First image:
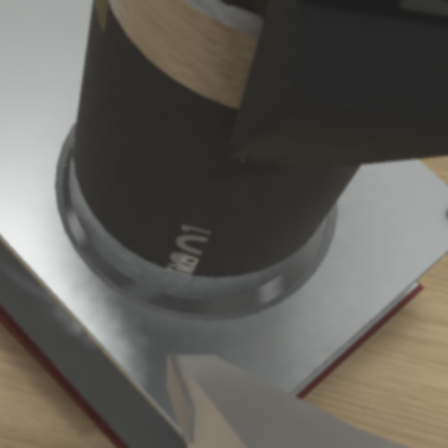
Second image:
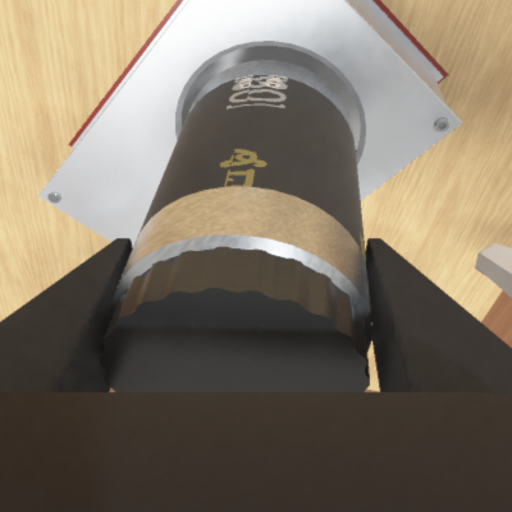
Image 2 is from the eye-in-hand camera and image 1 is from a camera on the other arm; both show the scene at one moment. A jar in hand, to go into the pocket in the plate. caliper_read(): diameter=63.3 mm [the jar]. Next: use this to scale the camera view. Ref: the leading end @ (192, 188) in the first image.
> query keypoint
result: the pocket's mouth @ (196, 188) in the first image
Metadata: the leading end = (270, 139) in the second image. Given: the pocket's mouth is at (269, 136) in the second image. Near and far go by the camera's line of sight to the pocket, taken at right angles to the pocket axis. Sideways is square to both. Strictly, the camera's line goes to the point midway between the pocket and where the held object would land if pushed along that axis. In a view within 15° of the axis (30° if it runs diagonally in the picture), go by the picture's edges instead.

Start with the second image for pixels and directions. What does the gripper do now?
It's lined up and straight, so guide it straight in.
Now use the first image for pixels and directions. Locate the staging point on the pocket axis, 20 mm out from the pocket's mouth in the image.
(213, 146)
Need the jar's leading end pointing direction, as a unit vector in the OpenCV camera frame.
[-0.06, 0.39, 0.92]
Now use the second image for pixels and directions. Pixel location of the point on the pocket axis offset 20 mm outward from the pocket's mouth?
(265, 164)
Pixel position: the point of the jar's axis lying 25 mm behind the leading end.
(265, 174)
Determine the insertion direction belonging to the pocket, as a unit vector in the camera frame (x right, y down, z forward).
[0.06, -0.64, 0.76]
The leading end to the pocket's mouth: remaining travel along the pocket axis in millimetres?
0.1 mm
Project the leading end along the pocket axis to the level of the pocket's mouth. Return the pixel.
(270, 138)
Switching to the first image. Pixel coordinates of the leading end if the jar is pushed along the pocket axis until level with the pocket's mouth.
(192, 188)
